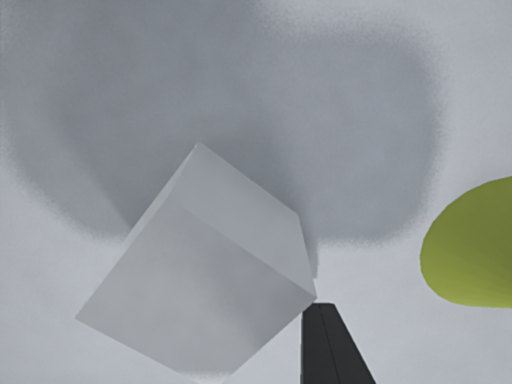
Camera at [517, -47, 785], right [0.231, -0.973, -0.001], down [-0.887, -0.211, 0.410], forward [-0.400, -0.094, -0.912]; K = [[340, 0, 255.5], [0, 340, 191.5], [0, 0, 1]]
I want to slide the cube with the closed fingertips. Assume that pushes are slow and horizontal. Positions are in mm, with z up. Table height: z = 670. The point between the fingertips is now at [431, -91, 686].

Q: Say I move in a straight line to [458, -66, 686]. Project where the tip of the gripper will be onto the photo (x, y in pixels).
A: [268, 238]

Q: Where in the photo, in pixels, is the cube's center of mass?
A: [205, 257]

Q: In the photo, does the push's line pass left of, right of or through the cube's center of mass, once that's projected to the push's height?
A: Right of it

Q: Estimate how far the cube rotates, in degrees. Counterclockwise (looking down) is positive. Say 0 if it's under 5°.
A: 28

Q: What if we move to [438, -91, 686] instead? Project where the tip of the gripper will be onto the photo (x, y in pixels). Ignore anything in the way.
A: [322, 295]

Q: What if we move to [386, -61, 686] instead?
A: [215, 375]

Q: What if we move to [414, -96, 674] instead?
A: [311, 322]
